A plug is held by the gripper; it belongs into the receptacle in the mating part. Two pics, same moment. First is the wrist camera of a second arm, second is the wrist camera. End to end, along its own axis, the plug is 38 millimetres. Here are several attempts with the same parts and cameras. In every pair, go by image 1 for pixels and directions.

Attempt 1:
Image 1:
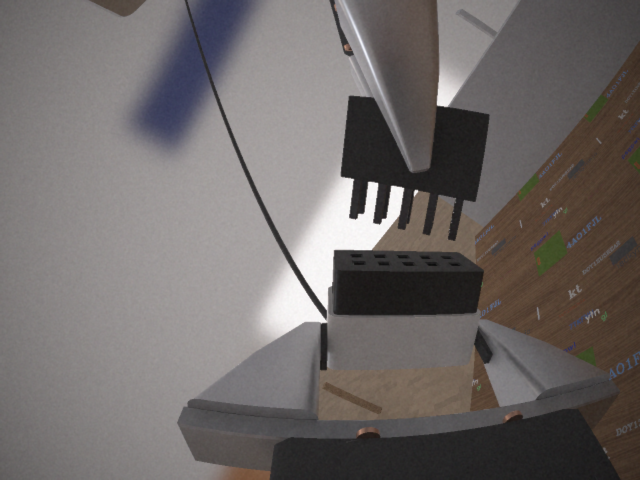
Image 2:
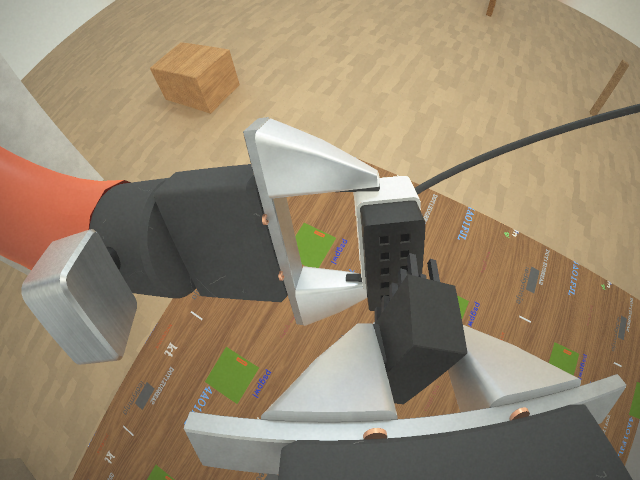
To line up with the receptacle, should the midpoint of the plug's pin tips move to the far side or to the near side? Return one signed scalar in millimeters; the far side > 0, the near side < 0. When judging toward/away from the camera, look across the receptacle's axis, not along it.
-1

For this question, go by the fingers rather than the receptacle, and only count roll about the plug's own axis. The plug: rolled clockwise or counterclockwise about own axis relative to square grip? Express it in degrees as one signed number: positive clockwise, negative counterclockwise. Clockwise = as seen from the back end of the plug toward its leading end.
14

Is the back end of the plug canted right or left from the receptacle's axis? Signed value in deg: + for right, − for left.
5

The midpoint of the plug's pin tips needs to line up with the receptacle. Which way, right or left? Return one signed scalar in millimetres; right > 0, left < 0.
2

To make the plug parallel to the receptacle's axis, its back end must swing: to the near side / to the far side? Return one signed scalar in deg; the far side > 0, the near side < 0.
5

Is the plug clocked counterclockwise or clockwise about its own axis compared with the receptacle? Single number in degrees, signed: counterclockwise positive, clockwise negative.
-22

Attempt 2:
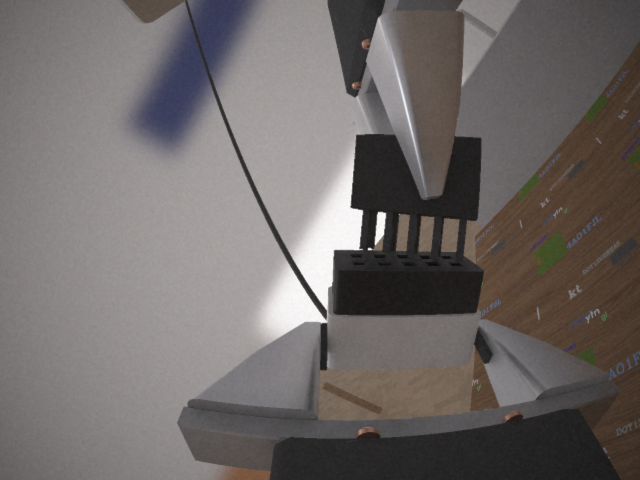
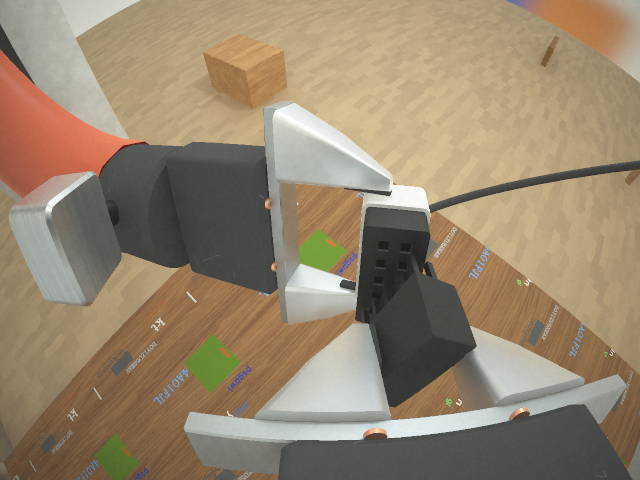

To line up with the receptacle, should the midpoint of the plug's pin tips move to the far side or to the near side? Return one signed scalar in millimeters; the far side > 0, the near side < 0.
-3

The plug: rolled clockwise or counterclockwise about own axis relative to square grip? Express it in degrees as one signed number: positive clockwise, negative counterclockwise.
25

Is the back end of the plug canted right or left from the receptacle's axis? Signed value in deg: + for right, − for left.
1

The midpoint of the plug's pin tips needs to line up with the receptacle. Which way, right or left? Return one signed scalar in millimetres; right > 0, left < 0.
-2

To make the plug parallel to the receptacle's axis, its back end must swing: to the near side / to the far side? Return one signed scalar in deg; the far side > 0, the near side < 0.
-10

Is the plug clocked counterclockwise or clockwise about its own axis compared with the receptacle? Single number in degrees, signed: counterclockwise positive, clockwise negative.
-25

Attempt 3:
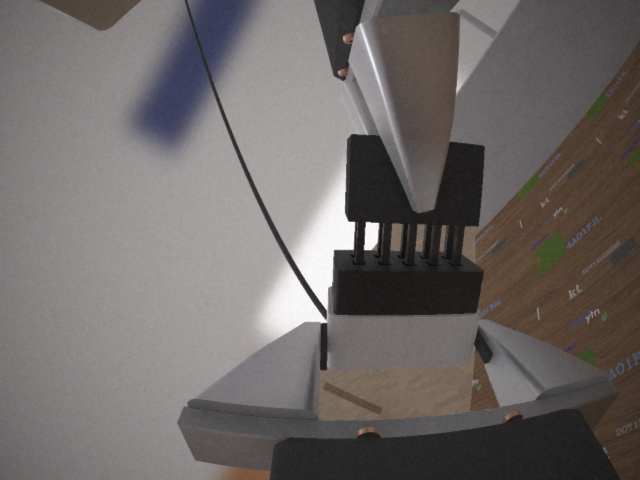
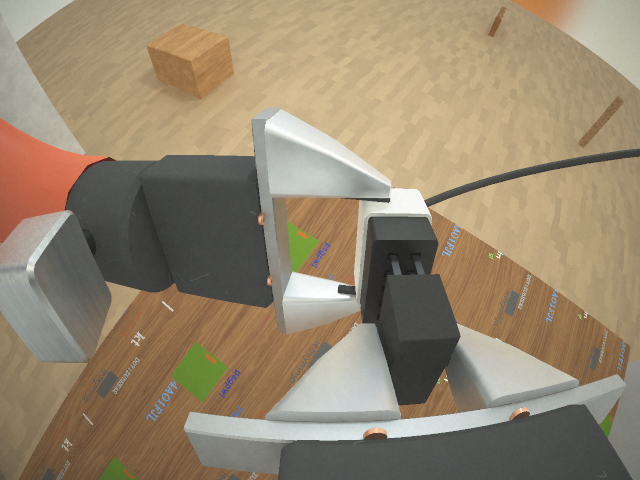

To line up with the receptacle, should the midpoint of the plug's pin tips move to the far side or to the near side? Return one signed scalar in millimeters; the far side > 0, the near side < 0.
0

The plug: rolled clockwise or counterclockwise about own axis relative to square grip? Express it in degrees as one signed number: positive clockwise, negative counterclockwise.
0

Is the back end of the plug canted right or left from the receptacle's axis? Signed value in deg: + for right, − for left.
0

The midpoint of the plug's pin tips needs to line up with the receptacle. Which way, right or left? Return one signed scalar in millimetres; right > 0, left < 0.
0

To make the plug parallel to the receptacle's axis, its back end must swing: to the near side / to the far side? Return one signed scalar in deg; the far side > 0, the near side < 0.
0

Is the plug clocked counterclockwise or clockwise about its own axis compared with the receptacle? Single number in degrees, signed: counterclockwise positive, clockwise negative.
0

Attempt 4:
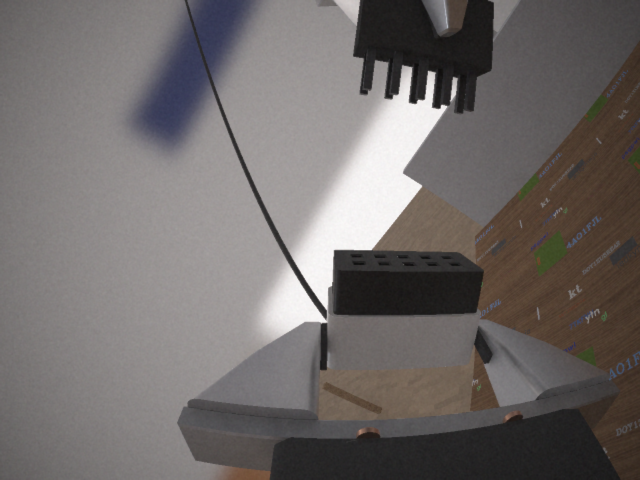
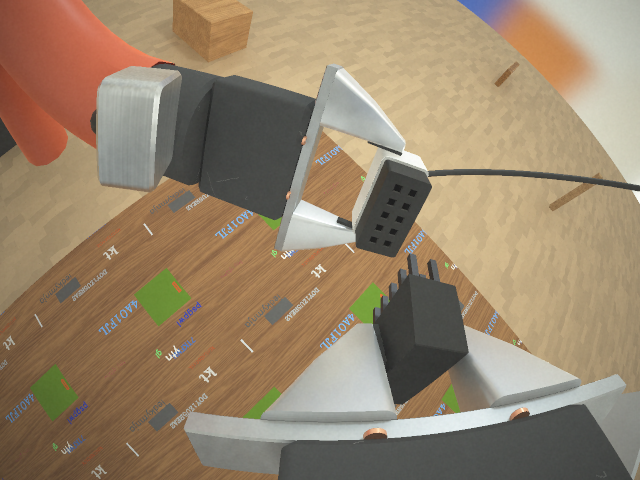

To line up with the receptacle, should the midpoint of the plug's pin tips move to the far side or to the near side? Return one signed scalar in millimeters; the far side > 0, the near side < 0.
2

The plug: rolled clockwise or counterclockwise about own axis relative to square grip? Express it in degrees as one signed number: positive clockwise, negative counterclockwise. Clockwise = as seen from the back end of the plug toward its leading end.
16

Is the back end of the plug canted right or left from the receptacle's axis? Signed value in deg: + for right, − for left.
6

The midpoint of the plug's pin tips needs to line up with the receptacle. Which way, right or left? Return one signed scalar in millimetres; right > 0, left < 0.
0

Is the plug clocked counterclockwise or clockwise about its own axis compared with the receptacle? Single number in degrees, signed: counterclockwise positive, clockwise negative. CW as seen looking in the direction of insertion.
1
